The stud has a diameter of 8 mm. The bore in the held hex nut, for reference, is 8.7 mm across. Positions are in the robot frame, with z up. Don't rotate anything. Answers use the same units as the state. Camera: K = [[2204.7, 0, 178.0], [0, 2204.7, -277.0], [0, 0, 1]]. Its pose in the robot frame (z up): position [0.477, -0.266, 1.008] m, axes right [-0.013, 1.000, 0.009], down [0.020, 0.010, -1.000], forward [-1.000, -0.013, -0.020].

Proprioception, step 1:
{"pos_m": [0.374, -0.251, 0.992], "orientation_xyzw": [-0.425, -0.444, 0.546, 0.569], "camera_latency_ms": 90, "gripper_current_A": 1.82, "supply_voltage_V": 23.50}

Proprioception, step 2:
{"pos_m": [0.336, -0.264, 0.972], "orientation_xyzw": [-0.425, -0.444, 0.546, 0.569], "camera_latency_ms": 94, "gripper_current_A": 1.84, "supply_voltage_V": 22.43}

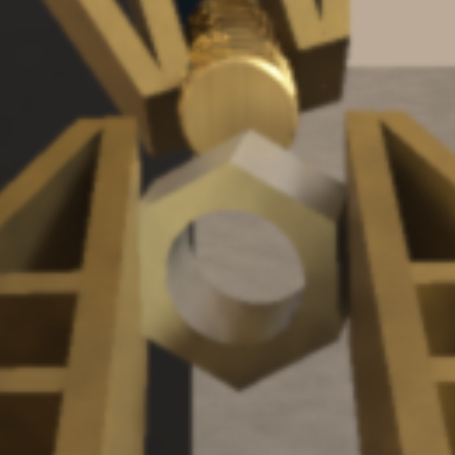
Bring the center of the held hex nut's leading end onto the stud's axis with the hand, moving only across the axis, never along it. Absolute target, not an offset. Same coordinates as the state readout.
[0.336, -0.265, 0.980]
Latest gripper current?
1.84 A
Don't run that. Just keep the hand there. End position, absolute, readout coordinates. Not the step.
[0.336, -0.264, 0.972]
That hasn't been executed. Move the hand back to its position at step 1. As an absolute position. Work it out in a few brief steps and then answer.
Now at [0.336, -0.264, 0.972]
Move by [0.038, 0.013, 0.020]
x: 0.336 + 0.038 = 0.374
y: -0.264 + 0.013 = -0.251
z: 0.972 + 0.020 = 0.992
Answer: [0.374, -0.251, 0.992]
